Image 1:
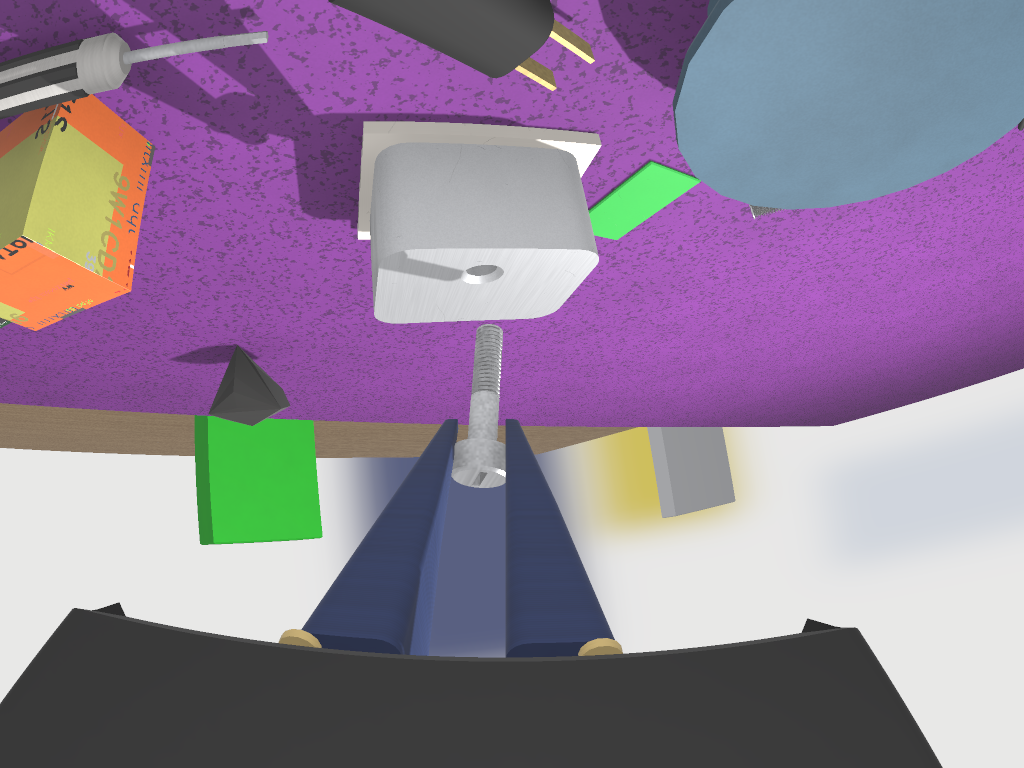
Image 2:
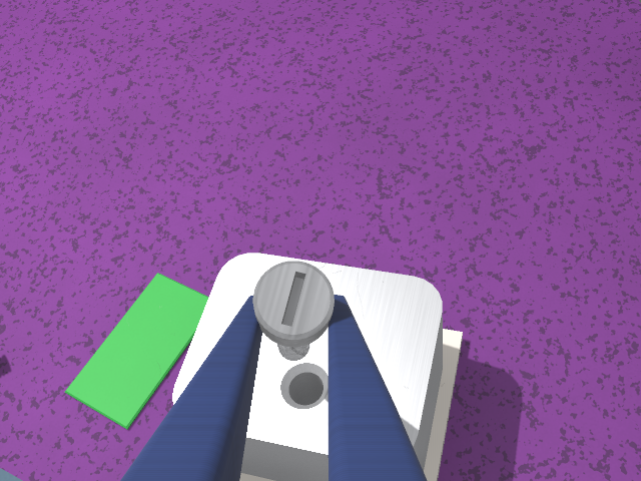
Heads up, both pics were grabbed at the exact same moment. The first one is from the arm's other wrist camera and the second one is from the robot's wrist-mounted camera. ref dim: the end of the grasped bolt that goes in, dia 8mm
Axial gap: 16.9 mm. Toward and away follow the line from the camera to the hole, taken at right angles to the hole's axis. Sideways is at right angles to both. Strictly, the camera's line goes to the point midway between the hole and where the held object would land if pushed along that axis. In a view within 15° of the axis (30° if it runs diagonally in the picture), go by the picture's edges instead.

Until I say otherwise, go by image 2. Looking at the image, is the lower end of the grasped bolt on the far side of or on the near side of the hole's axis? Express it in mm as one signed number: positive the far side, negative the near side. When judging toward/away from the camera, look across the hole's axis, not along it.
3.1
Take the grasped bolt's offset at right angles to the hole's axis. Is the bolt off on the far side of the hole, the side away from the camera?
Yes
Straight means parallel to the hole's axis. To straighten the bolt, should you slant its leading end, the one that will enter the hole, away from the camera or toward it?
toward
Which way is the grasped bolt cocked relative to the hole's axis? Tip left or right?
Left
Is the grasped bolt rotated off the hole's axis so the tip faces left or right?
Left
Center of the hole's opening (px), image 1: (482, 274)
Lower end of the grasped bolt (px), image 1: (489, 331)
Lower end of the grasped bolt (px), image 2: (293, 345)
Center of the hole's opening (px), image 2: (305, 385)
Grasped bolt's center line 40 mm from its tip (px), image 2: (293, 305)
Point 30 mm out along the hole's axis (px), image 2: (284, 332)
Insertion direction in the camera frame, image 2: [0.13, 0.56, 0.82]
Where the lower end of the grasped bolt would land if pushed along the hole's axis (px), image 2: (304, 374)
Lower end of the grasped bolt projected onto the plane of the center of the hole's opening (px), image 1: (483, 279)
